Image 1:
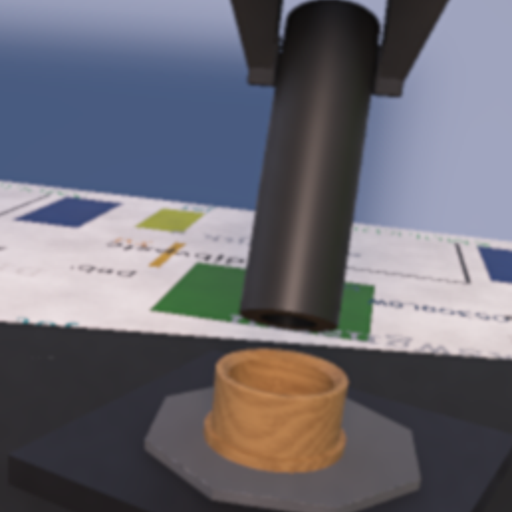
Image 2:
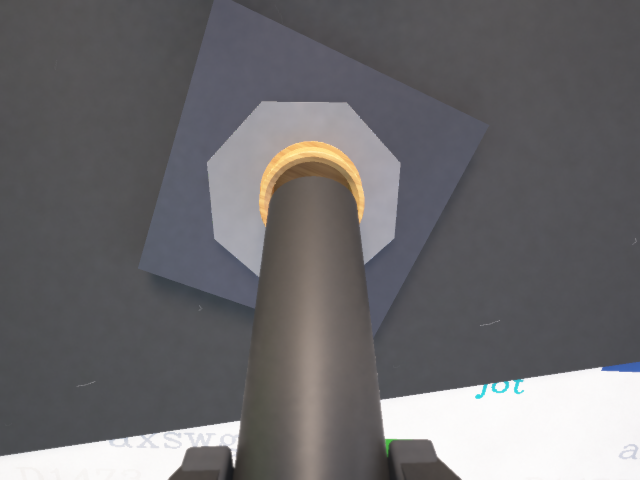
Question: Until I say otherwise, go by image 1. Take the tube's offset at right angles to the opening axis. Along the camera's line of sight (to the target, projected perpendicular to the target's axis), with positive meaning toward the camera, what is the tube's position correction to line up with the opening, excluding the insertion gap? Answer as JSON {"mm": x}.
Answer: {"mm": -2}
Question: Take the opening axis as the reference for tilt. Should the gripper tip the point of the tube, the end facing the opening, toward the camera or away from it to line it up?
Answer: Away from it
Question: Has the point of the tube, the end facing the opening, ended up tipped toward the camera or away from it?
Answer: Toward the camera
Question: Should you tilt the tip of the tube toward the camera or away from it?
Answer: away
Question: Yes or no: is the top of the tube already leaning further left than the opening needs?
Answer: no
